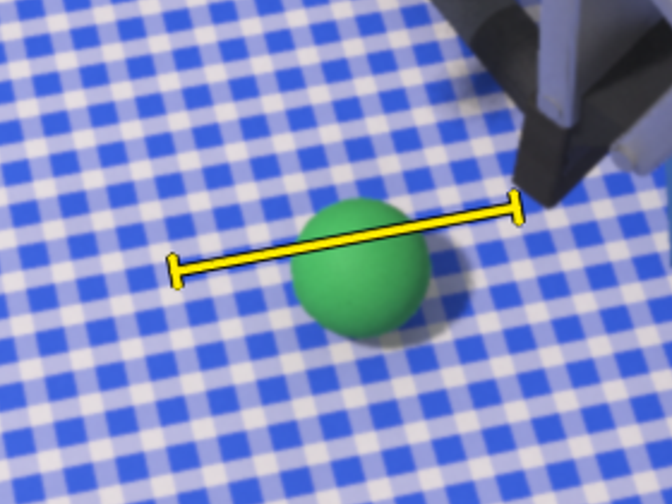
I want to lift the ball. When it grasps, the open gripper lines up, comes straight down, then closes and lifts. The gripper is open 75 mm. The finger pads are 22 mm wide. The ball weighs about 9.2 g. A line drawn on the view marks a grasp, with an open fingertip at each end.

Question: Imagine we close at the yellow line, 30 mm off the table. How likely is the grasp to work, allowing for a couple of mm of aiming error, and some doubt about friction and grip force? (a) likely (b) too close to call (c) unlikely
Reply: c
